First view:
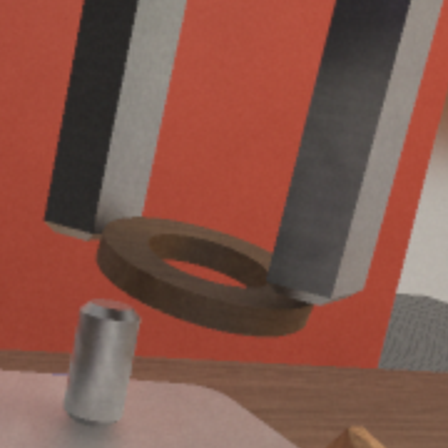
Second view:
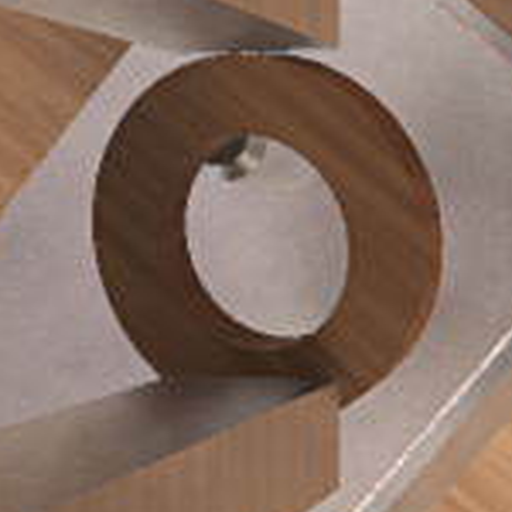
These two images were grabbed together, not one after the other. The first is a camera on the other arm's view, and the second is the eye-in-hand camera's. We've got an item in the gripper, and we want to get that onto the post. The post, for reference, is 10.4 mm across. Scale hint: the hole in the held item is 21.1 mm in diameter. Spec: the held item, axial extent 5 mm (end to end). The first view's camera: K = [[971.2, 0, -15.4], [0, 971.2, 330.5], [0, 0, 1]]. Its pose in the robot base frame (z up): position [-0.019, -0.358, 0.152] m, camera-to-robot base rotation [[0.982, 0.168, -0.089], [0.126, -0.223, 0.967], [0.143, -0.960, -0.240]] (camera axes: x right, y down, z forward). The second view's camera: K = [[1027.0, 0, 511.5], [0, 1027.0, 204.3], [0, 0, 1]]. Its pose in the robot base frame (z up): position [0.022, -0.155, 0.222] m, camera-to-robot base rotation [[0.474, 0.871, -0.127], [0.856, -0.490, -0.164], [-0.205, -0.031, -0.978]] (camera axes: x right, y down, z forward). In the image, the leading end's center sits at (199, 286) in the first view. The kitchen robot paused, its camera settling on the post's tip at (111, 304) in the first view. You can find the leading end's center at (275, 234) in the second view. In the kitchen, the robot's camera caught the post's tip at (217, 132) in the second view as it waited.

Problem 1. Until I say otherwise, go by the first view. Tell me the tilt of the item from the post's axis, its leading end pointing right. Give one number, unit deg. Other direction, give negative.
-7.0
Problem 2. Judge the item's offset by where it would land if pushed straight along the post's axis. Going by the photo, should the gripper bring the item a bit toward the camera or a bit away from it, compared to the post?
A bit toward the camera, 3.7 mm.
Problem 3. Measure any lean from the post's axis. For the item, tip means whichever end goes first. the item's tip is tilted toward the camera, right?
no
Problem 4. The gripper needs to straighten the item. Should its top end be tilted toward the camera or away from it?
away
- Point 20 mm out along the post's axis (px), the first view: (133, 185)
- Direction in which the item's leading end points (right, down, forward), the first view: [-0.22, 0.88, 0.42]
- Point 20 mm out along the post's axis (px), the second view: (107, 110)
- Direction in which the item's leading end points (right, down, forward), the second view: [0.31, -0.15, 0.94]
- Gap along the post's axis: 5.0 mm
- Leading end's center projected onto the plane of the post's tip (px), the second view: (296, 234)
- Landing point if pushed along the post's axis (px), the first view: (194, 315)
